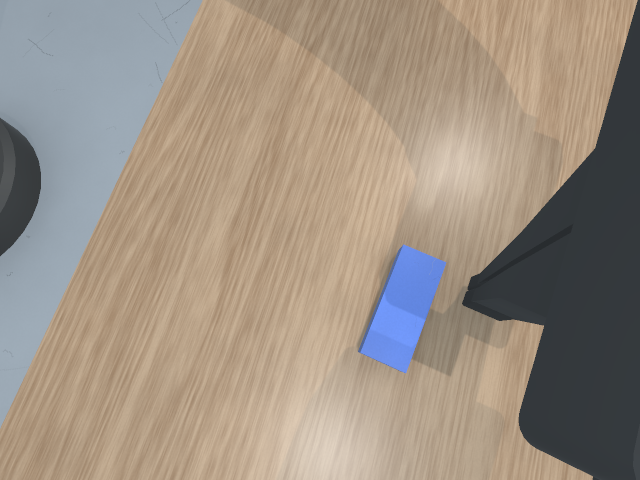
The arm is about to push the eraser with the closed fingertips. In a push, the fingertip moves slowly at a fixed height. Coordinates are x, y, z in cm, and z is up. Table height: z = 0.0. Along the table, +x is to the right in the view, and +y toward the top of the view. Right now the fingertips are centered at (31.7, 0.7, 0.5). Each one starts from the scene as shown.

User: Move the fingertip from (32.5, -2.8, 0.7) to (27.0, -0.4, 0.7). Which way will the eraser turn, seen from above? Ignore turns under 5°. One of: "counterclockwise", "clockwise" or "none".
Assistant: clockwise

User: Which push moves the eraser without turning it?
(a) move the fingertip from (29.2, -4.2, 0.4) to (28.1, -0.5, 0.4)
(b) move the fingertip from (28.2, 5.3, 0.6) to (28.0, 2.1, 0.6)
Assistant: (b)

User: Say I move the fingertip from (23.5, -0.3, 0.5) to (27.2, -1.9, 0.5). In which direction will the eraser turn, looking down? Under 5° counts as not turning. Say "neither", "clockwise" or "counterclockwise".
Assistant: counterclockwise

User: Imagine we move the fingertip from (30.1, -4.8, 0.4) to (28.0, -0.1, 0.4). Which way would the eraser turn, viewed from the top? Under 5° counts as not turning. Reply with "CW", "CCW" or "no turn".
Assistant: CW

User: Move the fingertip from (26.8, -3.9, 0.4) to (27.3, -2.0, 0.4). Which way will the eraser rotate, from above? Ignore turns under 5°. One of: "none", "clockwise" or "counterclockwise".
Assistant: none

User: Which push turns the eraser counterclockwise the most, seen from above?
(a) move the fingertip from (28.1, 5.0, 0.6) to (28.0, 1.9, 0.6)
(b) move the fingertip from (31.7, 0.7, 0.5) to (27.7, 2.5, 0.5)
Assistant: (b)

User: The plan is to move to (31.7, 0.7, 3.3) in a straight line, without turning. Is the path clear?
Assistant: Yes.

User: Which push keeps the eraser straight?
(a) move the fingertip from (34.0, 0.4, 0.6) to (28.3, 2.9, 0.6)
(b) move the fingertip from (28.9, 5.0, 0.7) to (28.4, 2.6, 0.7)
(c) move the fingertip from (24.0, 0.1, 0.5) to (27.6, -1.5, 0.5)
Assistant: (b)

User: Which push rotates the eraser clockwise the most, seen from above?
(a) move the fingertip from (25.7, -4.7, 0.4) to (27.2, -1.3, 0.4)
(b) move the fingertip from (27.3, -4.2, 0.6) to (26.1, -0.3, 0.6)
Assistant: (b)
